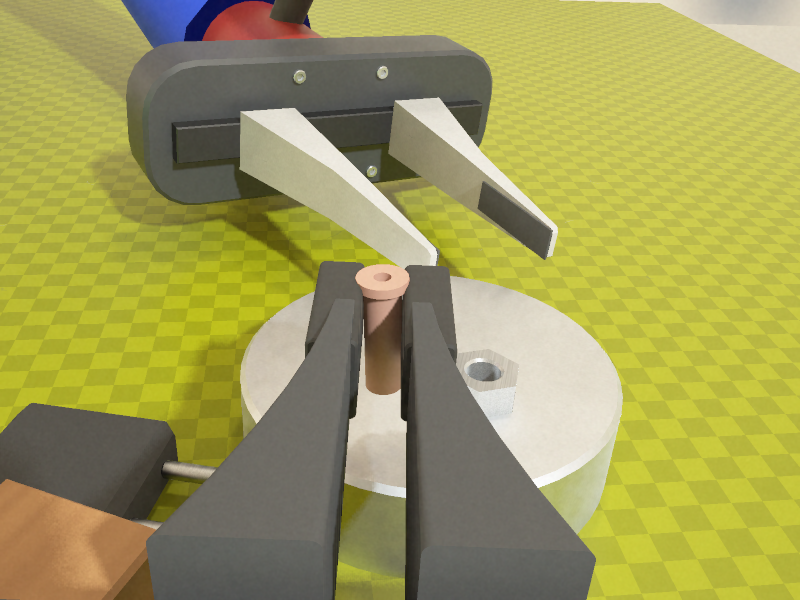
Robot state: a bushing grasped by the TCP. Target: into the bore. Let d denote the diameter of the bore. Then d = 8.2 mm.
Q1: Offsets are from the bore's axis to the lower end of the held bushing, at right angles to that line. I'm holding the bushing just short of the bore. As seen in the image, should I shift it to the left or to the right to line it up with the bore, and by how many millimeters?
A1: To the right, 22.1 mm
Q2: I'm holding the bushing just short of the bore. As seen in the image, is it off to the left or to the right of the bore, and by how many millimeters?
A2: To the left, 22.1 mm
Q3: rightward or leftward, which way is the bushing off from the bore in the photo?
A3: leftward
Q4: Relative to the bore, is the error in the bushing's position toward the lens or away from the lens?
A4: Toward the lens
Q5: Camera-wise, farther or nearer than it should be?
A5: Nearer
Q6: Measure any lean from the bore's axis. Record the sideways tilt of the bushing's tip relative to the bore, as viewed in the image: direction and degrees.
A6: Right, 3°
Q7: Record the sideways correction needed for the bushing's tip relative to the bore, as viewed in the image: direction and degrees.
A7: Left, 3°
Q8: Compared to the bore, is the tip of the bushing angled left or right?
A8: Right.
